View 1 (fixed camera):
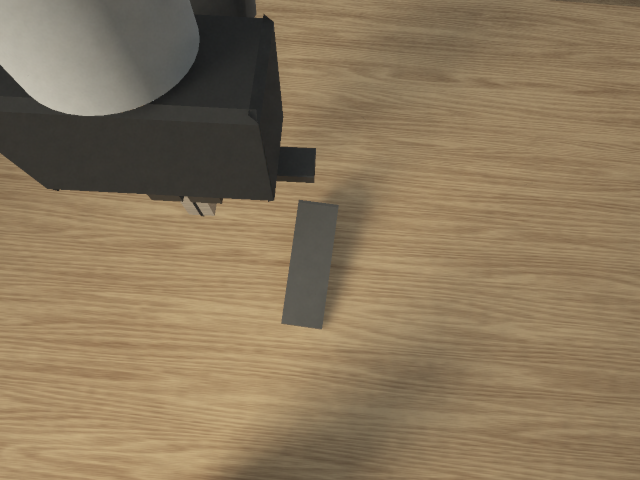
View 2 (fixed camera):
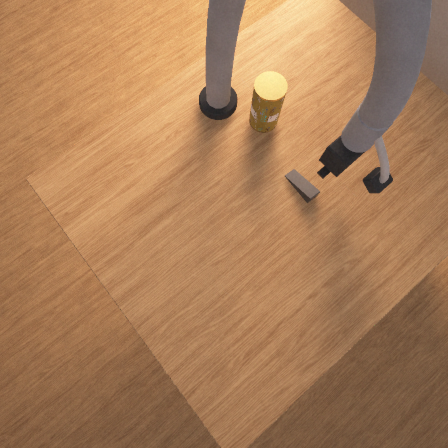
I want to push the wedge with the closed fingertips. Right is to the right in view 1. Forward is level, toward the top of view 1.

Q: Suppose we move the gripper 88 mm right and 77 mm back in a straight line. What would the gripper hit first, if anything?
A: Nothing
